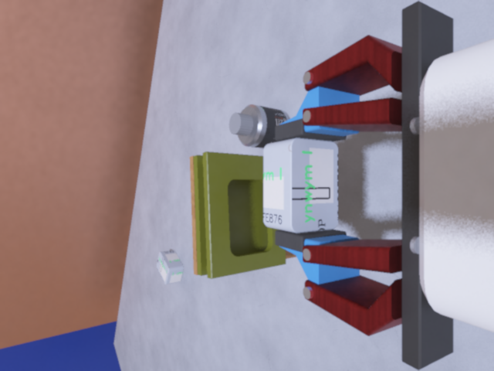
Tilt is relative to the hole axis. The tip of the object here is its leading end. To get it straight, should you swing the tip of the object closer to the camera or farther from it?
closer
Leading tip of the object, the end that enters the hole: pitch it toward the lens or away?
Toward the lens
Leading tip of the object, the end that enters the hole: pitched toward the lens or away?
Away
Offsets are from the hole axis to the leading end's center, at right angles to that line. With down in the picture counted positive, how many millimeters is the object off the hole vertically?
-15.5 mm
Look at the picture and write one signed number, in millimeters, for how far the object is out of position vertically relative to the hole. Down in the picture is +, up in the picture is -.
-15.5 mm
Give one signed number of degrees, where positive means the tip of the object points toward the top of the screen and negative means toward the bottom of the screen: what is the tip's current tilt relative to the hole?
4.9
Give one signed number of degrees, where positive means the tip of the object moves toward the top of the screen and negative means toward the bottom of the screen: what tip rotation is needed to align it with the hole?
-4.9
